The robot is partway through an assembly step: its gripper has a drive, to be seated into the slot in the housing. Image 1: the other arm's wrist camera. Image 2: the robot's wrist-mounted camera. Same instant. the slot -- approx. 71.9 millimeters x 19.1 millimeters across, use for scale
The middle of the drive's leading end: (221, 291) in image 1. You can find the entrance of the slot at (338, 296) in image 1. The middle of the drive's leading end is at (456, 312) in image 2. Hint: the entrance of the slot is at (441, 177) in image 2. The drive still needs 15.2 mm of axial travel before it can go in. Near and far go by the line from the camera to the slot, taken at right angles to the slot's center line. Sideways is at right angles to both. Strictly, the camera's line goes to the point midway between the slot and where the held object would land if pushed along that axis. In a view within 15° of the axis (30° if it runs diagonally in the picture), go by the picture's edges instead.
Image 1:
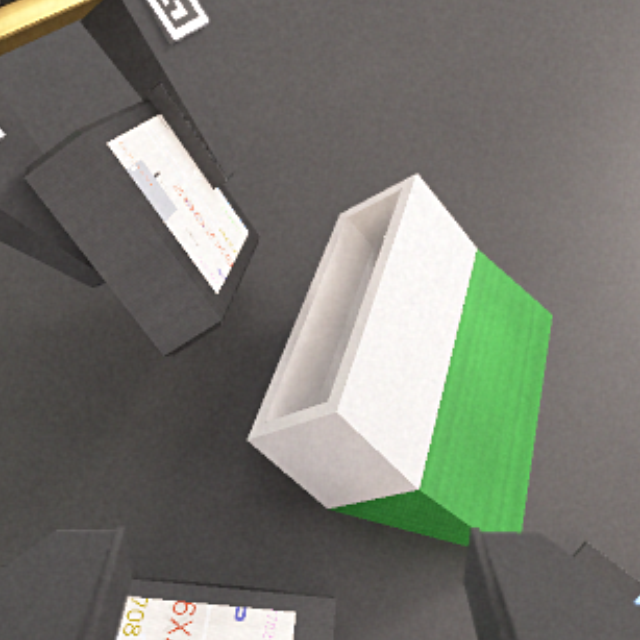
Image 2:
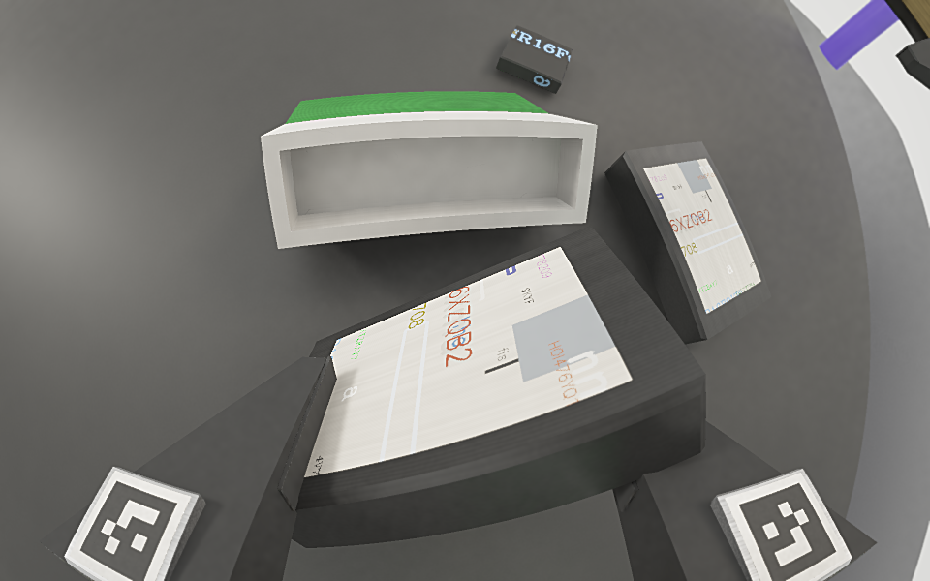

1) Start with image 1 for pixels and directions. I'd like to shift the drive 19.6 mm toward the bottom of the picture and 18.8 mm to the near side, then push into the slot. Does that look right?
No. That move goes the wrong way. Tilt the drive's back end 10 degrees toward the bottom of the picture and 9 degrees to the near side, pivoting on its leading end. Turn it 26 degrees clockwise, as seen from its back end. Move the drive 19.6 mm toward the top of the picture and 18.8 mm to the near side. Then slide it straight in.
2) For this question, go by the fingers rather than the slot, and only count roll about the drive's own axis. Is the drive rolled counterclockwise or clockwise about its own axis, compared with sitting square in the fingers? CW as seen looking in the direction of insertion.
Counterclockwise
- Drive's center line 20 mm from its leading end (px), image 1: (173, 225)
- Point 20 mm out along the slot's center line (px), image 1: (283, 238)
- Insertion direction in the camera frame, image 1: [0.64, 0.61, 0.46]
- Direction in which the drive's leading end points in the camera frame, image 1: [0.55, 0.77, 0.32]
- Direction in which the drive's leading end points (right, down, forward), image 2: [-0.01, -0.49, 0.87]
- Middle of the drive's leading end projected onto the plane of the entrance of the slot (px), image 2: (443, 281)
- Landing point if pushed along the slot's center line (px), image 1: (261, 330)
